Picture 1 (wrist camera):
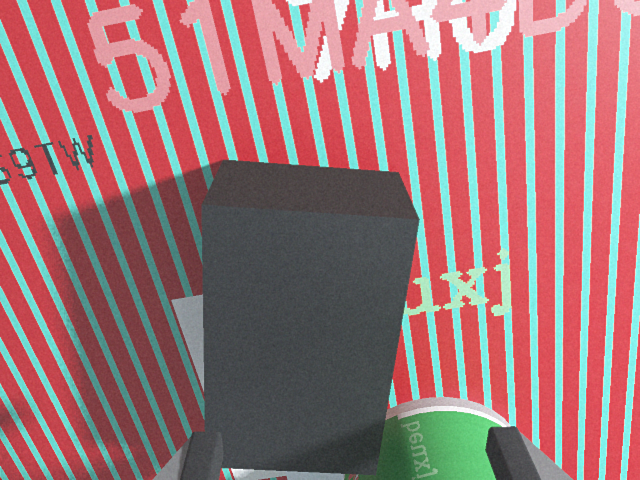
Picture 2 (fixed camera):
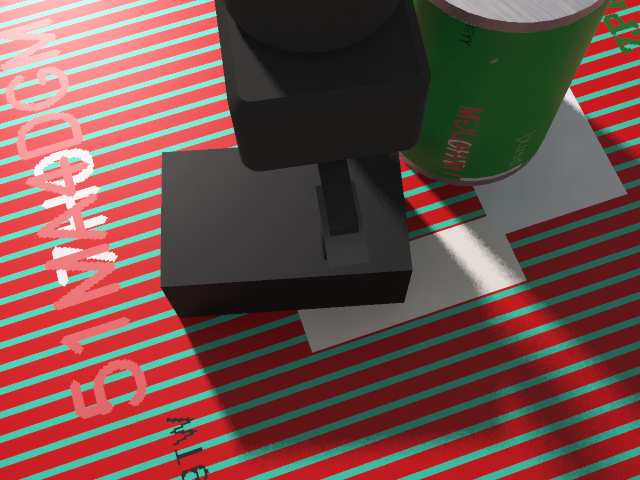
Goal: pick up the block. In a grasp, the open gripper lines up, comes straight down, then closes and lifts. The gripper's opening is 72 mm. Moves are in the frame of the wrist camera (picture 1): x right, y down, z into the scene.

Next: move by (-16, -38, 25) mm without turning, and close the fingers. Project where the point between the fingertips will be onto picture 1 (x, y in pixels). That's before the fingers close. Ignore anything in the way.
(300, 293)

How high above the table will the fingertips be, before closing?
14 mm

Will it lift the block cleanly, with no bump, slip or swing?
Yes.

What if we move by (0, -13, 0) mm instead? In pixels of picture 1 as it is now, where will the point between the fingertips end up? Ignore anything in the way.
(354, 392)

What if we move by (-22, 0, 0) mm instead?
(274, 440)
